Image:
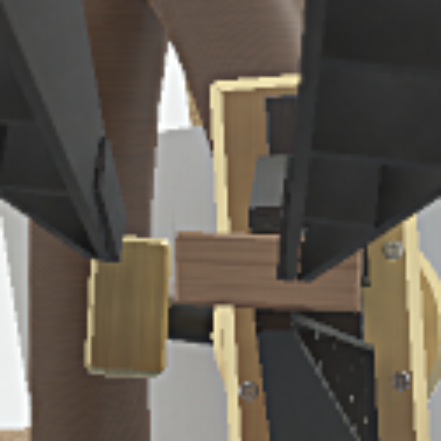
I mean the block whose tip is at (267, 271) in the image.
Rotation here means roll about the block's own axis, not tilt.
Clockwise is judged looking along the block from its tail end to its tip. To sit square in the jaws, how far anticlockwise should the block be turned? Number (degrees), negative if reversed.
-6.0

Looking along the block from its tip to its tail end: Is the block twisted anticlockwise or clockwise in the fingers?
Clockwise

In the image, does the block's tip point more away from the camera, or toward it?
Toward
